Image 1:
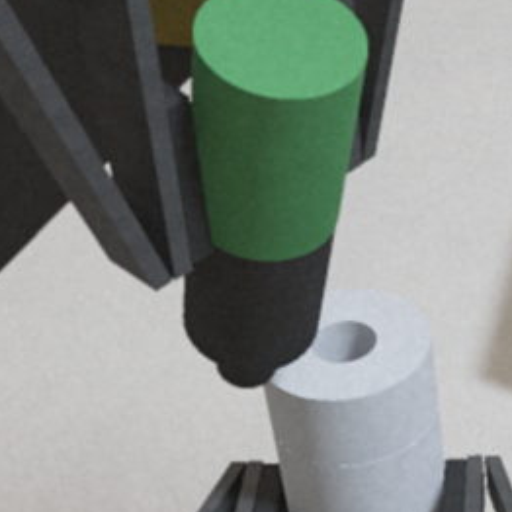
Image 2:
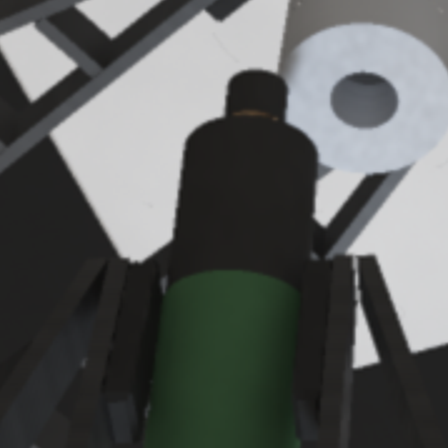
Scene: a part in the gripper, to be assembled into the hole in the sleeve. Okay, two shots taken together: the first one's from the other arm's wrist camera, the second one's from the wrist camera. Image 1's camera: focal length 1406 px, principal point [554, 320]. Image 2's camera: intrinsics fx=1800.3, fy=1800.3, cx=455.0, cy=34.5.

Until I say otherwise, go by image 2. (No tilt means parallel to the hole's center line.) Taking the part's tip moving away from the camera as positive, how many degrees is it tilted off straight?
-19°
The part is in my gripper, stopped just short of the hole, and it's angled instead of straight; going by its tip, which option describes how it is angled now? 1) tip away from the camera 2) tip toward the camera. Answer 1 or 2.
2
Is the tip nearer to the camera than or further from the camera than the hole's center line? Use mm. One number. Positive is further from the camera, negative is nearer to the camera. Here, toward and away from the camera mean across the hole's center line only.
-1
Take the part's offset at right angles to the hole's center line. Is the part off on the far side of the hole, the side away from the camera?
No
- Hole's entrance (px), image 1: [344, 341]
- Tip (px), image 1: [246, 365]
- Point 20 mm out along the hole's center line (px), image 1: [314, 152]
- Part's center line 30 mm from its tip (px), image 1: [272, 120]
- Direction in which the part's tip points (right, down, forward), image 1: [-0.23, 0.60, 0.77]
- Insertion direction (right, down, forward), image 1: [0.02, 0.78, 0.63]
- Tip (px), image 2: [258, 86]
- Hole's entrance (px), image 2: [364, 100]
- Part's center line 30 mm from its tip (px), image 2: [225, 410]
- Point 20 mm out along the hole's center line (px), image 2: [351, 246]
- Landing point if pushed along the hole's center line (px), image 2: [260, 74]
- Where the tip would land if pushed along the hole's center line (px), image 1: [249, 380]
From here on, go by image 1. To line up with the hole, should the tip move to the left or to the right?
Right
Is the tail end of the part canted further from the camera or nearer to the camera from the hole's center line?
Nearer
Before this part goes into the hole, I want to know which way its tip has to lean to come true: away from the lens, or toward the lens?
Toward the lens
